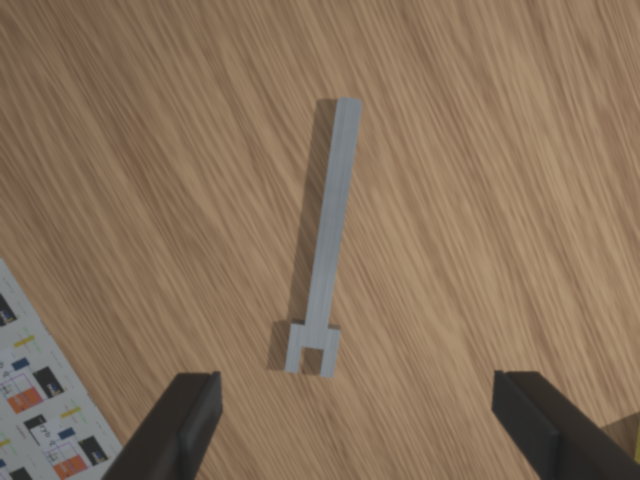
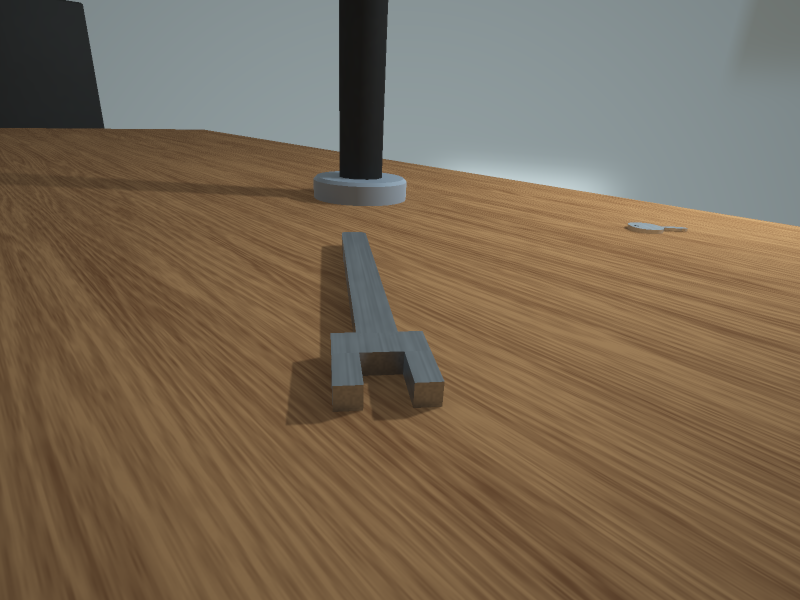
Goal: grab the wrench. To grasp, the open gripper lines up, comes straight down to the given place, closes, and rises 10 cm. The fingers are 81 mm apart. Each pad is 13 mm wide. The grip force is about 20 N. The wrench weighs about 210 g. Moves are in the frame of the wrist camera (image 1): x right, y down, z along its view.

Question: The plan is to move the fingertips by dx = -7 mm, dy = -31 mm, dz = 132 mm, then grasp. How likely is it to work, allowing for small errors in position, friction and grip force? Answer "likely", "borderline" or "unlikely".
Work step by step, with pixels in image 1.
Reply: Open fingertips: (264, 261) and (389, 261)
Their height above the table: 6 mm
Way in: clear.
The fingers overlap it by 3 mm from their tips.
Width at the pads: 16 mm
Once gripped, the pads press on it head-on.
Weight: about 210 g
Center of mass: (326, 256), 3 mm horizontally from the middle of where it's gripped
The pads can hold that.
Answer: likely

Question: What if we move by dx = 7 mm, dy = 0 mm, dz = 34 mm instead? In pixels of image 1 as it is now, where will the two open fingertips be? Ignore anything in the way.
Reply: (262, 356) and (470, 355)

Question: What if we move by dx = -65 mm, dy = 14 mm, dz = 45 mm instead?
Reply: (95, 381) and (288, 380)
